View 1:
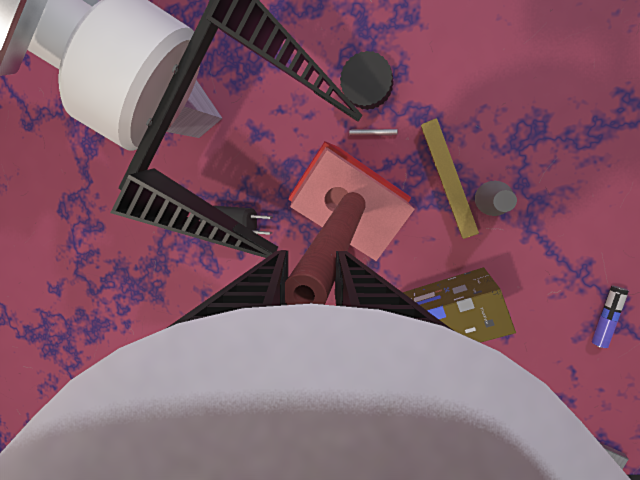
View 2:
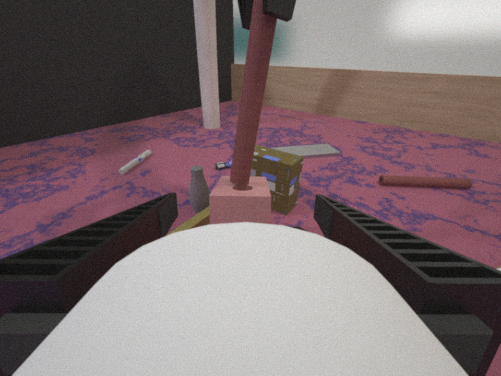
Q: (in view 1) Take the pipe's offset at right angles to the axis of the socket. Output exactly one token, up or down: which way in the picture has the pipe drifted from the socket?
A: down

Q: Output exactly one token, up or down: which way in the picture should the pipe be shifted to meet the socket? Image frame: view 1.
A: up

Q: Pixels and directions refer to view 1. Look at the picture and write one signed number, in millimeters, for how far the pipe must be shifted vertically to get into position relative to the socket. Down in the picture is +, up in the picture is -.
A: -2.4 mm

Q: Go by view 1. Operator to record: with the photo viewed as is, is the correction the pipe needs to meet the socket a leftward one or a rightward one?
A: Leftward

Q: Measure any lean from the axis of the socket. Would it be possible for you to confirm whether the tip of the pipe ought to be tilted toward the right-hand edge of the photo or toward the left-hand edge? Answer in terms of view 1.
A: It ought to be tilted toward the left-hand edge.

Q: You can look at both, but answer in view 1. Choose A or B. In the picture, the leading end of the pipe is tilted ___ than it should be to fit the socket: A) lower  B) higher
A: B

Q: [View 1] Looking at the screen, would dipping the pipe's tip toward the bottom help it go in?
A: Yes
